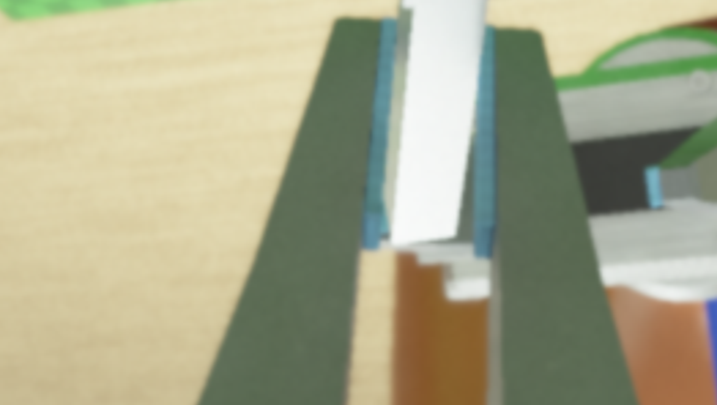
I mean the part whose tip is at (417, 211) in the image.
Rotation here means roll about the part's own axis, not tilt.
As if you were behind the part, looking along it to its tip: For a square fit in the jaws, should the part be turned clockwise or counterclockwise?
Clockwise
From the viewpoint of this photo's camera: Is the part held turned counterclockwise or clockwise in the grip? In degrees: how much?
Counterclockwise, 13 degrees
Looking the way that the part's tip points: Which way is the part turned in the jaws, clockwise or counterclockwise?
Counterclockwise
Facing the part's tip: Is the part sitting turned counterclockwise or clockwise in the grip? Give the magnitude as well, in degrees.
Clockwise, 13 degrees
